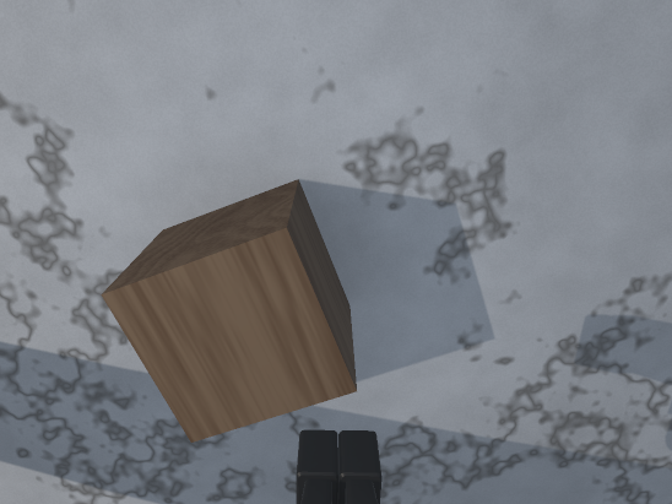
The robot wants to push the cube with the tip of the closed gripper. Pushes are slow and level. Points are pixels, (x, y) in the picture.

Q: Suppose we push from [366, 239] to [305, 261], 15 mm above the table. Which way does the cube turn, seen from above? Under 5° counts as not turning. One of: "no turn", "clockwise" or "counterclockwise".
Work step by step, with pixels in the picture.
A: In the picture, it goes mostly left.
The center of mass is at [248, 301]. Projected to the push's height, it's at [254, 282].
The push's line passes through the center of mass.
Pushing left, through the center of mass, slides it with almost no turn.
Answer: no turn
